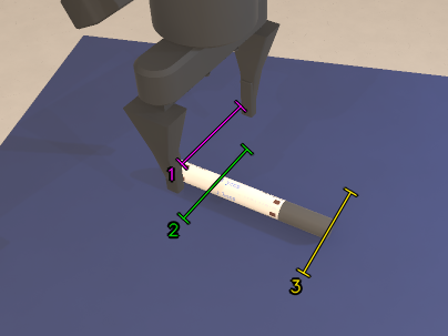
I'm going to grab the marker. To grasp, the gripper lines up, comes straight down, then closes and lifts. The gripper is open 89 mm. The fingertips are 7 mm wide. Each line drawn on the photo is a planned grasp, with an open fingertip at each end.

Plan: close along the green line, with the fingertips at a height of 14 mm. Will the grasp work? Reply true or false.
false
